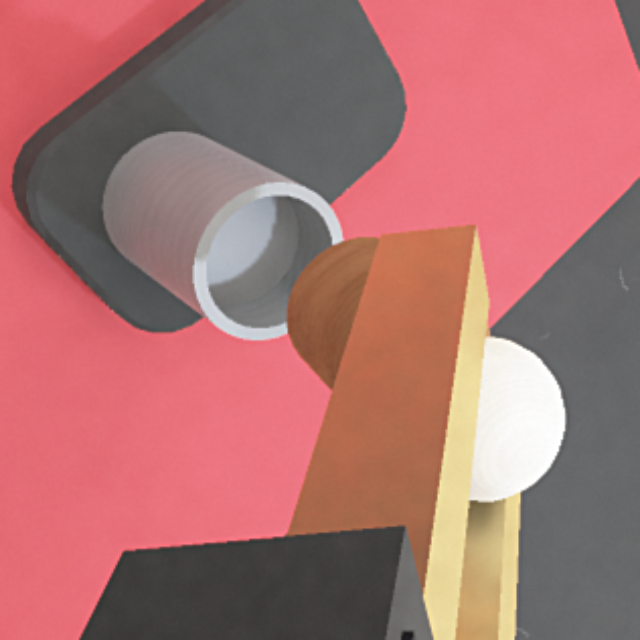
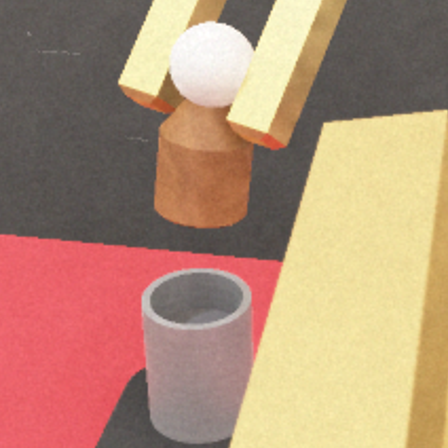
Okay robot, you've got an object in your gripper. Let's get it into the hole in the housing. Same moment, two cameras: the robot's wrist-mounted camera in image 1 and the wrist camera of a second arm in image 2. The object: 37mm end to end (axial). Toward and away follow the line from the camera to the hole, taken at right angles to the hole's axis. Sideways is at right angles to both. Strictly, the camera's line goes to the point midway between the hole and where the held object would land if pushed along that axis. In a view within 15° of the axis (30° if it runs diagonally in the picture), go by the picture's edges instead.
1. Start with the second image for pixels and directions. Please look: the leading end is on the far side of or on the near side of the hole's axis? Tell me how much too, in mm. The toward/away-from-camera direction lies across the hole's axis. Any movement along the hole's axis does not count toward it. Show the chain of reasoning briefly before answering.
The second image: leading end at [200, 209], hole at [196, 297]
The first image: leading end at [356, 306], hole at [272, 263]
Let g be the gap along the axis, d the offset away from the second image's camera, and s the offset to the right in the second image
s ≈ 1.6 mm
In the second image it looks 16.8 mm out along the axis: 0.82 g + 0.57 d = 16.8
In the first image it looks -0.9 mm across the axis (down is positive): 1.0 d - 0.03 s = -0.9
Solving: g = 21.1 mm, d = -0.9 mm
So: 0.9 mm to the near side
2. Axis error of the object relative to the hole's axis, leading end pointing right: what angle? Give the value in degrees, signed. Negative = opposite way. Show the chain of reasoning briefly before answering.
Leading end at [200, 209]
30 mm back along its center line: [213, 61]
If it were straight, that would be at [193, 67]
The difference has a component of 20.6 px right
At about 5.66 px/mm, that's 20.6 / 5.66 = 3.6 mm
Its rear end leans asin(3.6 / 30) = 7° that way, so its leading end points left
So: -7
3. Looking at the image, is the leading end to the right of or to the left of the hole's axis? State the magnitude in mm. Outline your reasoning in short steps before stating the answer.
Leading end at [200, 209], hole at [196, 297]
Gap along the axis ≈ 21.0 mm
Pushed straight in, it lands at [205, 299]
Its miss has a component of 8.2 px right
Scale that way ≈ 5.17 px/mm
Offset = 8.2 / 5.17 = 1.6 mm
So: 1.6 mm right
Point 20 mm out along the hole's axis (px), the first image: [356, 315]
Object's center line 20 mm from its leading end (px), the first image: [437, 377]
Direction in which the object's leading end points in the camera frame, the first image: [-0.55, -0.38, 0.75]
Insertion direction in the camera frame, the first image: [-0.67, -0.35, 0.65]
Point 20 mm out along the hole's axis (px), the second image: [192, 212]
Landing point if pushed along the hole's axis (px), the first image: [267, 251]
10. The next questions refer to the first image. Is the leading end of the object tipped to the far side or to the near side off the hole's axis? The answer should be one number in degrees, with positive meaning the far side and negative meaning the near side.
+7
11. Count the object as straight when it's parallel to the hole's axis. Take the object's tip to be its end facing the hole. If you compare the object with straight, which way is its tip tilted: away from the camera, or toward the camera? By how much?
Away from the camera, 7 degrees
